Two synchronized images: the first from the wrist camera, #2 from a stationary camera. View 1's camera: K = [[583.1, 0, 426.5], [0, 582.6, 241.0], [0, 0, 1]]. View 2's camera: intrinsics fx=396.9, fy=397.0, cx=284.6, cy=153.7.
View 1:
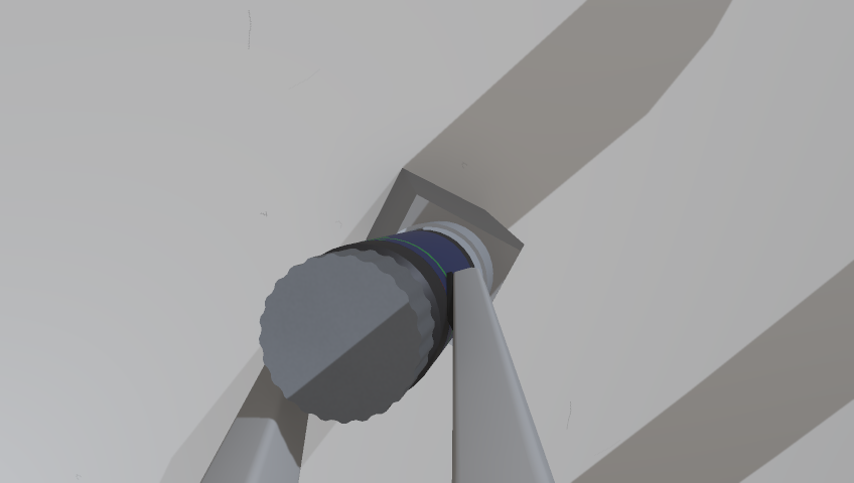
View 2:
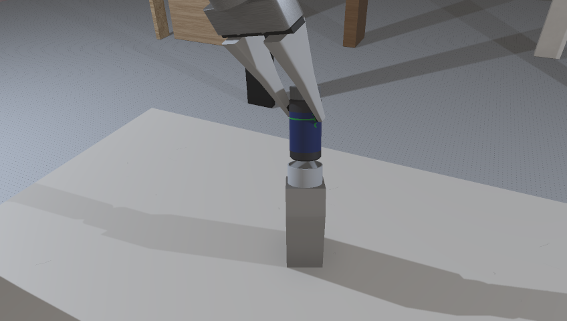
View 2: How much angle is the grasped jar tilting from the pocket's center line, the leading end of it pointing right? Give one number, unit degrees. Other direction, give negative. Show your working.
Leading end at (305, 157)
50 mm back along its center line: (305, 111)
If it were straight, that would be at (305, 111)
The difference has a component of 0.3 px left
At about 0.96 px/mm, that's 0.3 / 0.96 = 0.3 mm
Its back end leans asin(0.3 / 50) = 0° that way
So: 0
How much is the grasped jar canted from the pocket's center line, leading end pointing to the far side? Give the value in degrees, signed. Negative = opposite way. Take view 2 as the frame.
0
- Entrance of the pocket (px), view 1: (429, 281)
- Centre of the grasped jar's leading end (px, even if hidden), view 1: (425, 283)
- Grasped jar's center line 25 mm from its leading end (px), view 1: (405, 295)
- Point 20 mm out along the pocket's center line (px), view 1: (415, 290)
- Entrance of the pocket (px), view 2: (305, 164)
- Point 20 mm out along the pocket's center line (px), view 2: (305, 146)
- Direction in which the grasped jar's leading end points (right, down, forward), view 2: [0.02, 0.97, 0.25]
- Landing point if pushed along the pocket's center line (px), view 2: (305, 164)
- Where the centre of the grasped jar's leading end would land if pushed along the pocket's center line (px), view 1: (429, 280)
